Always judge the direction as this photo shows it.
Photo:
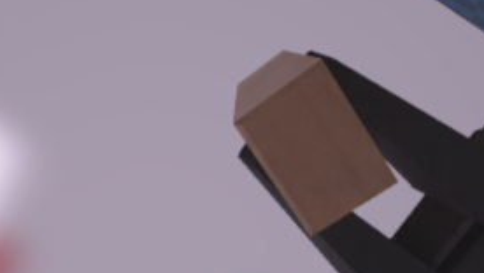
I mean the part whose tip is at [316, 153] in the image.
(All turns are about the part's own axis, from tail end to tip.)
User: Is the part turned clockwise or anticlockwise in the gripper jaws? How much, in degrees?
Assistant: clockwise, 20 degrees

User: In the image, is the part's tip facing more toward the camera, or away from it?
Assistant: toward
